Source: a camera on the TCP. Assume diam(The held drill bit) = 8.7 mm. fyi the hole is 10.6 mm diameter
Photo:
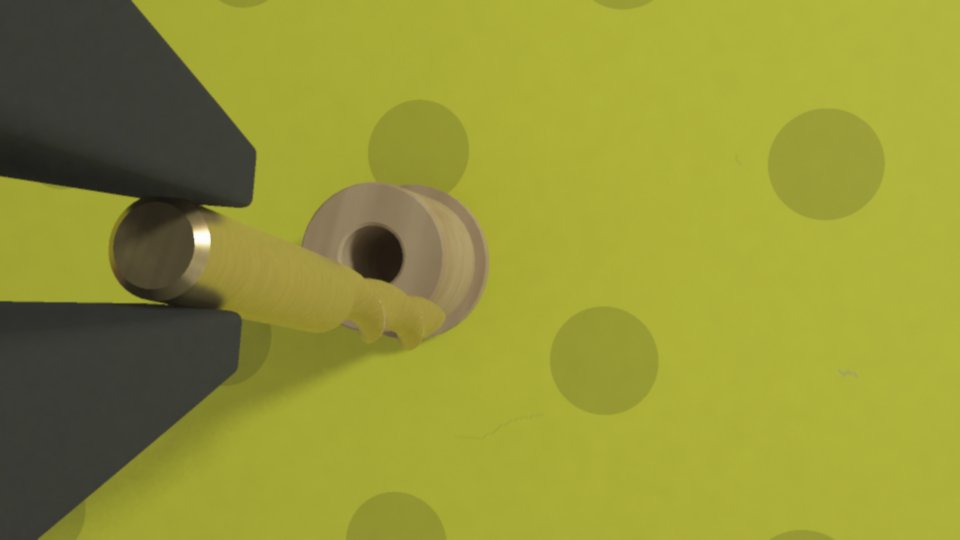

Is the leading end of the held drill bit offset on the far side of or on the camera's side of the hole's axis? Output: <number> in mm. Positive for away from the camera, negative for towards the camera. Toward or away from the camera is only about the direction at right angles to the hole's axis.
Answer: -9.6

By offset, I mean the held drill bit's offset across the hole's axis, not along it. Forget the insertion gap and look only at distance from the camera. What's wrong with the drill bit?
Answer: Too close to the camera.

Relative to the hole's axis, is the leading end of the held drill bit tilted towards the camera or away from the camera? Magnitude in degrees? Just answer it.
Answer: 1 deg away

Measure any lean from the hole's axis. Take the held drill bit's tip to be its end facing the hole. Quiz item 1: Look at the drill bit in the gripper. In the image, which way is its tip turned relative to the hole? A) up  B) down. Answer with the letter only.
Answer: B

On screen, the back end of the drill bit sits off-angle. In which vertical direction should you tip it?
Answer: Down

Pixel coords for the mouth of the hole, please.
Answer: (371, 257)

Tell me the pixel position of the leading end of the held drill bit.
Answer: (421, 326)

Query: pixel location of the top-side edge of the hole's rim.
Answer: (372, 225)

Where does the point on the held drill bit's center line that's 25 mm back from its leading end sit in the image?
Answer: (380, 313)

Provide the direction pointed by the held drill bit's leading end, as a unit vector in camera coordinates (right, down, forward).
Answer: [0.18, 0.12, 0.98]

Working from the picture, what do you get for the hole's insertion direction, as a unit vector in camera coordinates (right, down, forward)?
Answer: [0.20, 0.03, 0.98]

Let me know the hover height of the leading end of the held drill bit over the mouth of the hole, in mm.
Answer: 2.8

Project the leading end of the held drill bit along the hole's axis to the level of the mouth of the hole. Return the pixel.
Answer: (425, 325)
